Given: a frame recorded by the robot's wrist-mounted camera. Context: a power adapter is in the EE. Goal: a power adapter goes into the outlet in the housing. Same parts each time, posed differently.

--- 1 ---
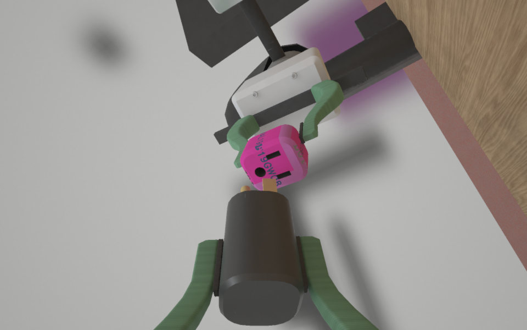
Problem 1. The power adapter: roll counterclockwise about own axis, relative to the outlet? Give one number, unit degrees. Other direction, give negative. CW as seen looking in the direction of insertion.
-32

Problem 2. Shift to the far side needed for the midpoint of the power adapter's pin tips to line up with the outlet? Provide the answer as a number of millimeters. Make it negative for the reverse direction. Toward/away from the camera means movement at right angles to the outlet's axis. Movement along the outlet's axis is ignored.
-5.0

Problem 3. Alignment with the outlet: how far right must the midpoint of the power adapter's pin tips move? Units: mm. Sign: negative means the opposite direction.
3.2
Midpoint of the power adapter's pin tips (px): (257, 189)
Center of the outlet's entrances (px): (269, 168)
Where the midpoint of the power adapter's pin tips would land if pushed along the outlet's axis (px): (261, 174)

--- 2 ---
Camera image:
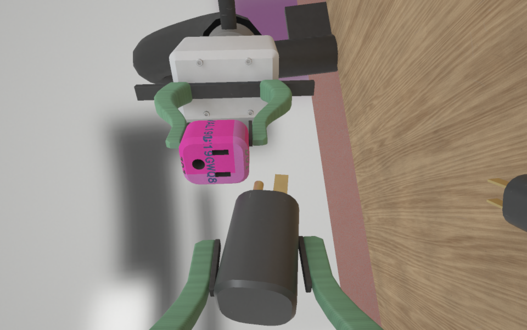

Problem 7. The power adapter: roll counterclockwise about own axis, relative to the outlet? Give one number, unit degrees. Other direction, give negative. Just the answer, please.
0

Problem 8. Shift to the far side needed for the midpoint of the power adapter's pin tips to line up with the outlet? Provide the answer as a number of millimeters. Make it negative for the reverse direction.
-7.7

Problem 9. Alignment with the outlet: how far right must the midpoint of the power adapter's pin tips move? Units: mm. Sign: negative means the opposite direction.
-29.4
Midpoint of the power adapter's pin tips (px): (271, 184)
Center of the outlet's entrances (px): (210, 164)
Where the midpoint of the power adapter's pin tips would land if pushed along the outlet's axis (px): (270, 179)

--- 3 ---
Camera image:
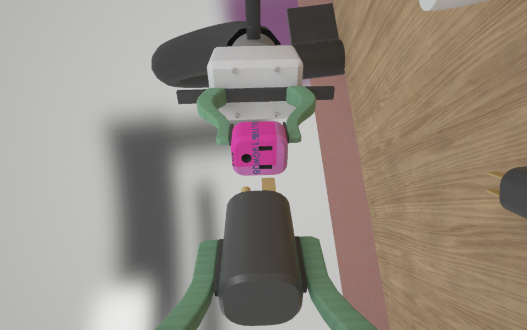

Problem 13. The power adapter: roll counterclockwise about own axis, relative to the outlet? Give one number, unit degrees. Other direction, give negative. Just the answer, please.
0

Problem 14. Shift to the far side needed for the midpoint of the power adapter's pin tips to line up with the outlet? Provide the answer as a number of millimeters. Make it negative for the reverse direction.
0.0

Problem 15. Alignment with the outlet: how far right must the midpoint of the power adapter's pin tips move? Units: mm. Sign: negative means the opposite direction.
0.0
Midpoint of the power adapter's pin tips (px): (257, 189)
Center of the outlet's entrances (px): (256, 158)
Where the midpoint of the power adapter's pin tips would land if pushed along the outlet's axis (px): (256, 158)

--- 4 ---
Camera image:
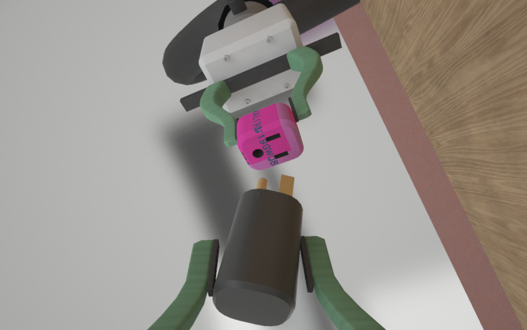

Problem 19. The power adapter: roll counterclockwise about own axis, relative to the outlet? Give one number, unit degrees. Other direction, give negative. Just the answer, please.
-30

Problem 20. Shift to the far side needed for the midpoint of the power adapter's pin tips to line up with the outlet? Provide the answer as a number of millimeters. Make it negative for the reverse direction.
-4.6

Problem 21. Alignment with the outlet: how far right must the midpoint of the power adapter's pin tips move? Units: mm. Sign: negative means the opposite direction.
-0.8
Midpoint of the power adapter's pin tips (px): (274, 183)
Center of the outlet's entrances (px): (268, 149)
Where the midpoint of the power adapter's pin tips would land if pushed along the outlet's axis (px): (270, 156)

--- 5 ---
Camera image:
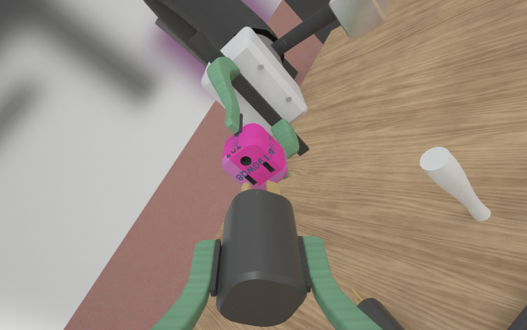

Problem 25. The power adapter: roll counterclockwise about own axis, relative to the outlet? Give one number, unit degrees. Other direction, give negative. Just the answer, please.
27

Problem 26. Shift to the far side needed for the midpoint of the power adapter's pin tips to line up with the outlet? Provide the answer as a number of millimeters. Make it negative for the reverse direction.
-2.2

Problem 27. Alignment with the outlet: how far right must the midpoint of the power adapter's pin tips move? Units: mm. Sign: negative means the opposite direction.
-2.0
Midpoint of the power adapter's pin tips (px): (257, 189)
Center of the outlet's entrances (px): (253, 167)
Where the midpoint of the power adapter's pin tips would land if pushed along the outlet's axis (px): (257, 171)

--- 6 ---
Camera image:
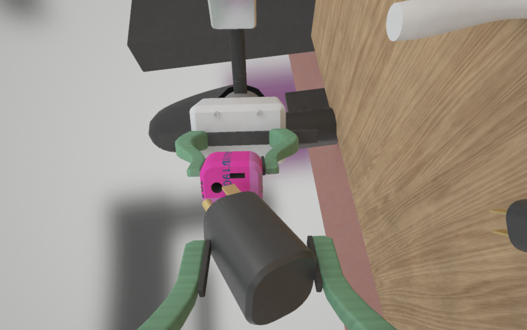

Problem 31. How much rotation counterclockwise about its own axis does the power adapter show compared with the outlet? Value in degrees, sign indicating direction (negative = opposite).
-2

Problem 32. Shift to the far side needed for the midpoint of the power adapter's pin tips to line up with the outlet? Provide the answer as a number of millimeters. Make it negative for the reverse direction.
-2.6

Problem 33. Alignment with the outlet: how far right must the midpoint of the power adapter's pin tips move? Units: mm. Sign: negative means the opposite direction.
3.6
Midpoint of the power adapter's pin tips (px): (218, 199)
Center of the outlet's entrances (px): (228, 187)
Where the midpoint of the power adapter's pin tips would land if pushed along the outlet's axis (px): (220, 190)

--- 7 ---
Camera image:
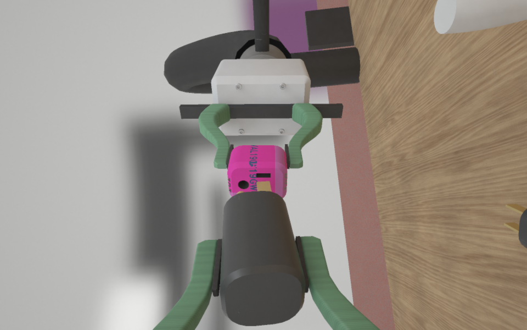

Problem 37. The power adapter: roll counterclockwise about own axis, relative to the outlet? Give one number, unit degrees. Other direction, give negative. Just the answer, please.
0

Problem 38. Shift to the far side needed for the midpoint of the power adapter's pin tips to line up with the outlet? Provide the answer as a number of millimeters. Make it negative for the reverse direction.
4.9
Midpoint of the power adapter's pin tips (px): (253, 193)
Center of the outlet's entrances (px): (254, 184)
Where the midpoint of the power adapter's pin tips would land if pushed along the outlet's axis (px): (254, 177)

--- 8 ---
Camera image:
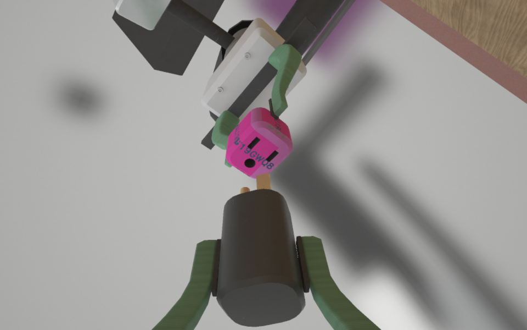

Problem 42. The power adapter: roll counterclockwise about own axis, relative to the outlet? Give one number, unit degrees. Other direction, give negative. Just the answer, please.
-33

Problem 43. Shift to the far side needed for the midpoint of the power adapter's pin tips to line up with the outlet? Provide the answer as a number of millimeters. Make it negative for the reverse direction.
-6.1

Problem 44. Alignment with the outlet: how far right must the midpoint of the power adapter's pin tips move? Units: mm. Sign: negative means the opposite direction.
0.6
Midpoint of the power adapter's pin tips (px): (256, 186)
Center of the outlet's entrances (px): (256, 156)
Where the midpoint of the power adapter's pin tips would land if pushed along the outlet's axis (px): (256, 165)
